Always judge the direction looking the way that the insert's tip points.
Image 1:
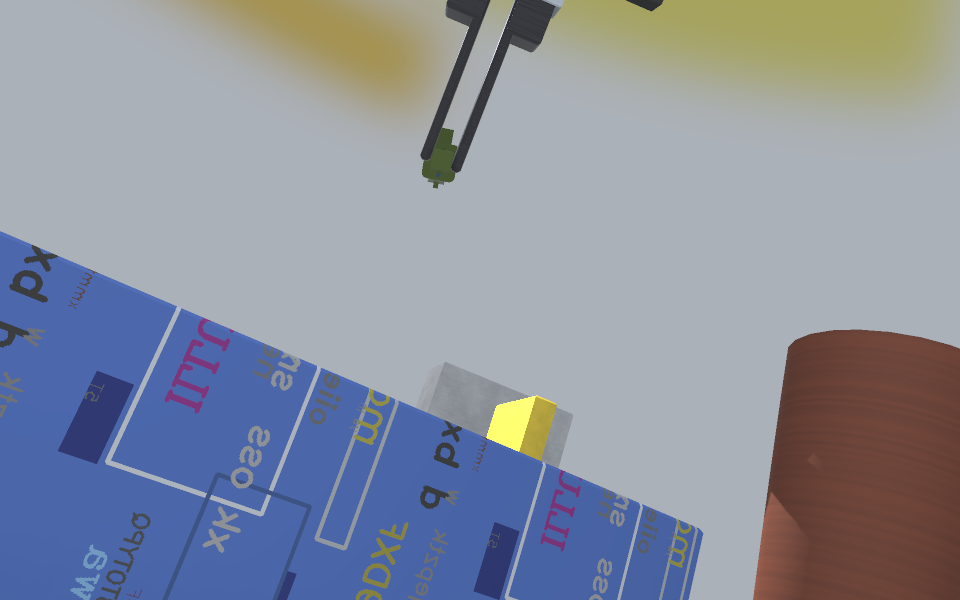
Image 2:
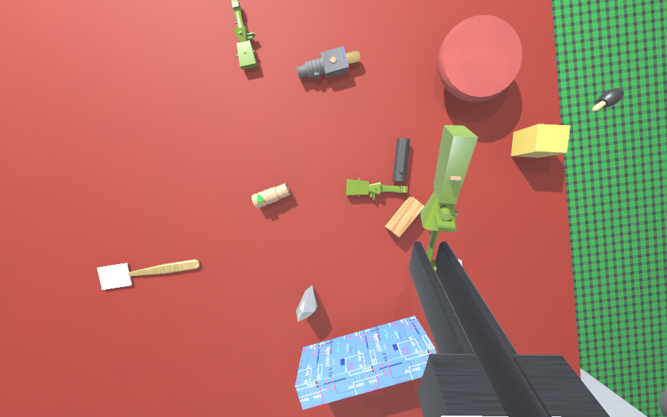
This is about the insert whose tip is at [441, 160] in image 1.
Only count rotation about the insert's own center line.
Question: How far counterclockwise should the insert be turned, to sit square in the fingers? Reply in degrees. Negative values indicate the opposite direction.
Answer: 11
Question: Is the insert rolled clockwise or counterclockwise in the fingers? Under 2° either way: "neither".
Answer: clockwise
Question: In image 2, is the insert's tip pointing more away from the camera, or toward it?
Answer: away
